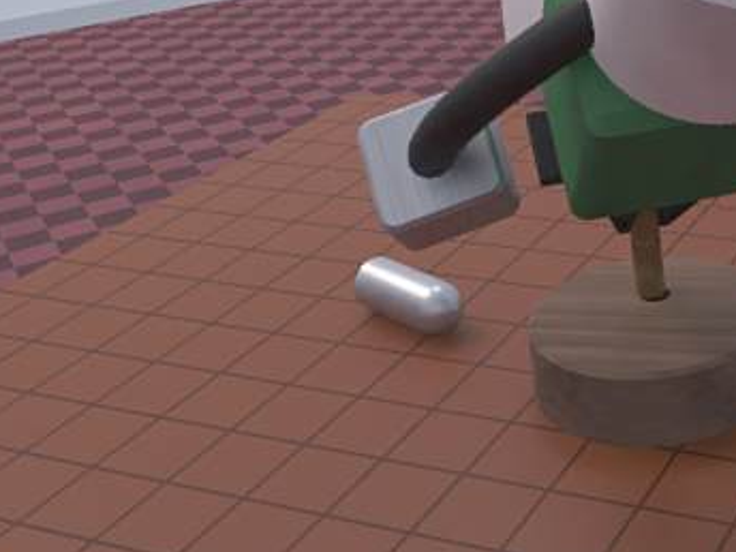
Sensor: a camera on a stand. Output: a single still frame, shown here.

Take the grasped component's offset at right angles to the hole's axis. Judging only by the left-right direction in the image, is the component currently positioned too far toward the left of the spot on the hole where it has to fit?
Yes
